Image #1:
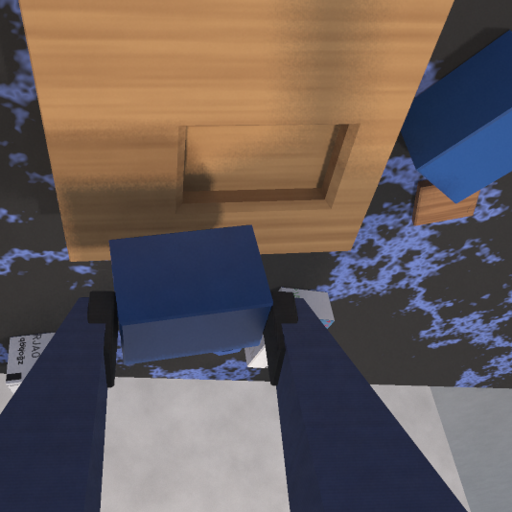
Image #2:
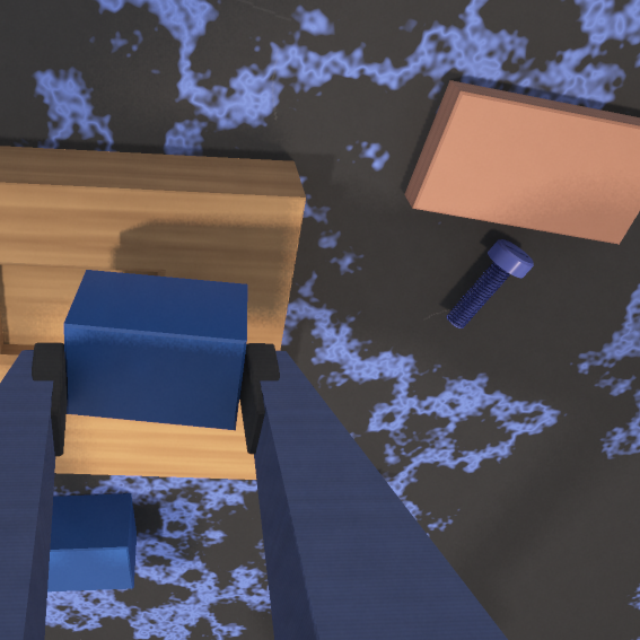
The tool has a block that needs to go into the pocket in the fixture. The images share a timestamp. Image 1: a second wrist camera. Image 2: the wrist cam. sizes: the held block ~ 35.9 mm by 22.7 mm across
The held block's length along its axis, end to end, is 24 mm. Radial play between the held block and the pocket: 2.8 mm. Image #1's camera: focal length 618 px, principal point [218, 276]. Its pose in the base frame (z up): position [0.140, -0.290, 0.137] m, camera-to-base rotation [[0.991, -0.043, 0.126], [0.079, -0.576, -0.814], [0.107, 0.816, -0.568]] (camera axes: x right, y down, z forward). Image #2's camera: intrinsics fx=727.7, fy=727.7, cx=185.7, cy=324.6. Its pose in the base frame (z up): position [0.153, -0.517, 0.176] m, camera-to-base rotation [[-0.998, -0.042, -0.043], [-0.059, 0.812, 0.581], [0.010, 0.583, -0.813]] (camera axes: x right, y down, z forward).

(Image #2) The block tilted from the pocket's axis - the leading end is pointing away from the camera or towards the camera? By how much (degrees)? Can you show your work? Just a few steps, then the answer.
If it were straight, the block would be seen about 35° from end-on
It's seen about 32° from end-on
Its tail end leans 35 - 32 = 3° towards the camera, so its leading end points away from the camera
Final answer: away, 3 degrees
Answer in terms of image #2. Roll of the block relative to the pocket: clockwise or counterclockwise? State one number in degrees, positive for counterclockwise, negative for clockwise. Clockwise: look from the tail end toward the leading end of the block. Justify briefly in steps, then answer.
Across its leading end, its midline runs from [89, 312] to [240, 326]
Matched to the pocket, that would run from [89, 312] to [240, 326]
So it's rolled about 0°
Final answer: 0
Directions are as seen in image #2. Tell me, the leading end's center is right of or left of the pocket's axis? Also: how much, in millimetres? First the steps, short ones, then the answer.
Leading end at [164, 319], pocket at [75, 319]
Gap along the axis ≈ 17.1 mm
Pushed straight in, it lands at [165, 279]
Its miss has a component of 85.3 px right
Scale that way ≈ 3.96 px/mm
Offset = 85.3 / 3.96 = 21.5 mm
Final answer: right, 21.5 mm
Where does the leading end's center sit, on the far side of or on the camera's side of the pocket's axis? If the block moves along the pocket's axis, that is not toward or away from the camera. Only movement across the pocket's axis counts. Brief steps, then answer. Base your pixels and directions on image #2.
Image #2: leading end at [164, 319], pocket at [75, 319]
Image #1: leading end at [179, 256], pocket at [262, 171]
Let g be the gap along the axis, d the offset away from image #2's camera, and s the offset to the right in image #2
s ≈ 21.5 mm
In image #2 it looks -3.9 mm out along the axis: 0.59 g + 0.81 d - 0.08 s = -3.9
In image #1 it looks 16.9 mm out along the axis: 0.73 g - 0.64 d - 0.25 s = 16.9
Solving: g = 17.2 mm, d = -15.2 mm
Final answer: camera's side
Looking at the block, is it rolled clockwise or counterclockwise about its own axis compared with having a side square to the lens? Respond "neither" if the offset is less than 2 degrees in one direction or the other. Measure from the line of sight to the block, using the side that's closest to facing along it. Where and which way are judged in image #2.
counterclockwise
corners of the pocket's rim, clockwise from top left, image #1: [186, 131], [350, 129], [326, 204], [182, 209]
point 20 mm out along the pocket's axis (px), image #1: [274, 229]
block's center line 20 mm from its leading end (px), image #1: [193, 322]
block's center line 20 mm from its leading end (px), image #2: [154, 369]
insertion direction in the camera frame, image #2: [-0.01, -0.58, 0.81]
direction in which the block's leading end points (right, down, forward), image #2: [0.08, -0.53, 0.85]
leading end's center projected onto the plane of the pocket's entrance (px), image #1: [175, 207]
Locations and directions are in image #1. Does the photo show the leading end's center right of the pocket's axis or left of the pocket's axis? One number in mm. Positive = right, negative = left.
-24.8
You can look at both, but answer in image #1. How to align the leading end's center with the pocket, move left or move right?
right
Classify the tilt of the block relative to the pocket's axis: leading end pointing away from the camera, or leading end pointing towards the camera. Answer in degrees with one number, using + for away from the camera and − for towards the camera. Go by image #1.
-4
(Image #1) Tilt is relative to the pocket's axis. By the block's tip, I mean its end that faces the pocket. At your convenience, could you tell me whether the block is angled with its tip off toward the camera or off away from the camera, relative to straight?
Toward
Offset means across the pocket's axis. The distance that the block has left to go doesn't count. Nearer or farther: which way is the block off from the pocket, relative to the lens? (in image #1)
Farther
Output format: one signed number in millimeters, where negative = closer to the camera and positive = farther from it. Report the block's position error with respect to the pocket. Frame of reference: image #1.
9.0
